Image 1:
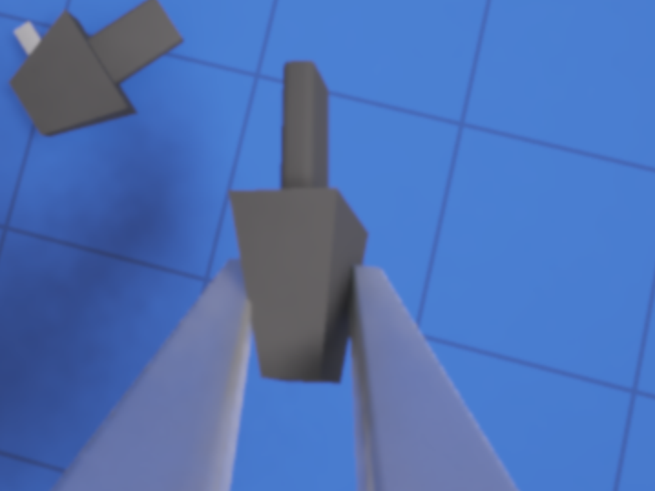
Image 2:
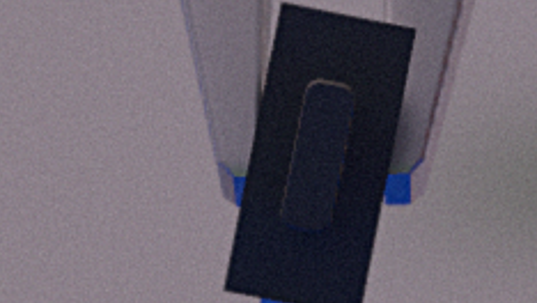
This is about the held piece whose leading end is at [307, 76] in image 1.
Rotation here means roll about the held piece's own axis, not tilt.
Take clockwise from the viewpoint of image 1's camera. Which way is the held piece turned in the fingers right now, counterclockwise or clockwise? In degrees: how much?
12° counterclockwise
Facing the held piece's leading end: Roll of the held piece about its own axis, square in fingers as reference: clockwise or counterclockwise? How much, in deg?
12° clockwise
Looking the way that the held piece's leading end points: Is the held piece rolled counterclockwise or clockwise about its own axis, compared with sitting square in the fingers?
counterclockwise
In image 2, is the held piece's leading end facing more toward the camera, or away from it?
toward
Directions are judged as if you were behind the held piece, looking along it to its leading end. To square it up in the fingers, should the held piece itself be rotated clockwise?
yes
